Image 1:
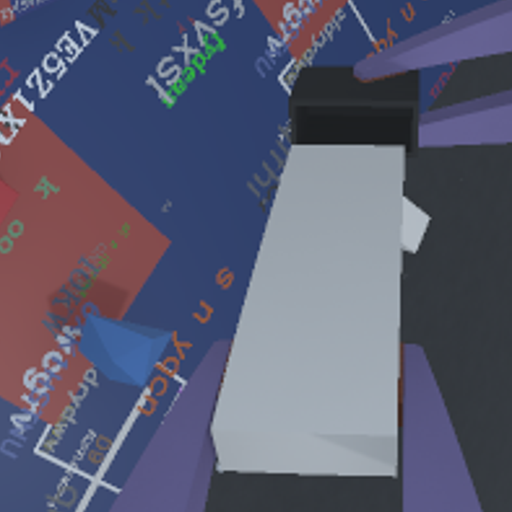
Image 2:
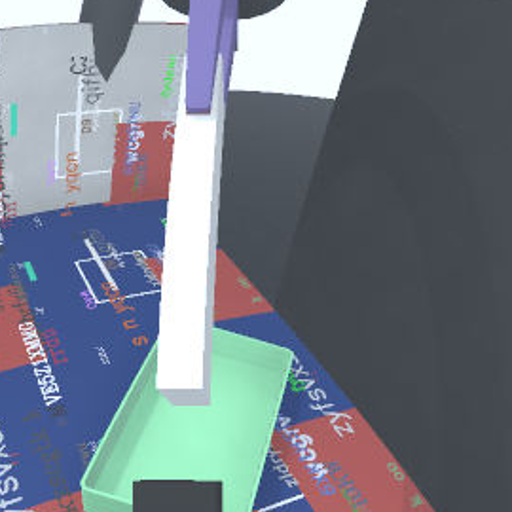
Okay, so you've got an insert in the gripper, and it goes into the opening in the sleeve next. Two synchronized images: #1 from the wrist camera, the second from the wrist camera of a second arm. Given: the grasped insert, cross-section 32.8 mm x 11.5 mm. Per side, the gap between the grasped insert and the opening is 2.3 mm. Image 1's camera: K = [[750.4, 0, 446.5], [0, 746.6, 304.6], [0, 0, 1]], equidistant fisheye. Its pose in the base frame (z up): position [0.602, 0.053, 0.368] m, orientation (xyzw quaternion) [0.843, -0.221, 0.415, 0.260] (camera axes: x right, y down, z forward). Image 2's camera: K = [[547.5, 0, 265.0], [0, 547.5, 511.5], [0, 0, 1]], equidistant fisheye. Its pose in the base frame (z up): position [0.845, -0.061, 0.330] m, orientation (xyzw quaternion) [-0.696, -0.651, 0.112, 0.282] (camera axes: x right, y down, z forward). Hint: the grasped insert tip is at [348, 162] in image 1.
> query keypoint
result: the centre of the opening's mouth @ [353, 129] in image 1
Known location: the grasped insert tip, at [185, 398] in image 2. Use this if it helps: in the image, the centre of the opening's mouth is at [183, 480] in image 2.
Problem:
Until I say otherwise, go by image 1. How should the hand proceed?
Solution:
It's lined up and straight, so push it straight in.
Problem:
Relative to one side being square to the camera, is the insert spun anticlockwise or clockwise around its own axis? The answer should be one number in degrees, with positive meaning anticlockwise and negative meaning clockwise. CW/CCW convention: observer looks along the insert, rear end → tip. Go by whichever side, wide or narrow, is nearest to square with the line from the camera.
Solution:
9.2
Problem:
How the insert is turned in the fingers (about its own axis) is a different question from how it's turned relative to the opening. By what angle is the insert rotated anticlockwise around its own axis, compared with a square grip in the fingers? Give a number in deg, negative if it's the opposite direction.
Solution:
0.0
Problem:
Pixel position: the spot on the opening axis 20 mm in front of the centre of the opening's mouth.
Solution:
[348, 157]
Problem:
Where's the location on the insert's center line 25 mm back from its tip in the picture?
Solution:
[340, 206]
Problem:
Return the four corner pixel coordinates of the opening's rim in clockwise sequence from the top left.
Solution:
[294, 105], [413, 107], [411, 152], [297, 150]
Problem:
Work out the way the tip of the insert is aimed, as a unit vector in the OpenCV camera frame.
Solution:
[-0.03, -0.63, 0.78]
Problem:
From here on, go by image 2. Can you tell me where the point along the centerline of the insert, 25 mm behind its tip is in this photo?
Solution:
[189, 312]
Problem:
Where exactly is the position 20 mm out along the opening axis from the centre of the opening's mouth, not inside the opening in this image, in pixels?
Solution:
[185, 408]
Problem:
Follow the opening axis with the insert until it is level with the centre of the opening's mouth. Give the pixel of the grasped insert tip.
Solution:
[183, 480]
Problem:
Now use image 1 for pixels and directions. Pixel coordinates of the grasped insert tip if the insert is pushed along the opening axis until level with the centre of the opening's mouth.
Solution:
[353, 129]
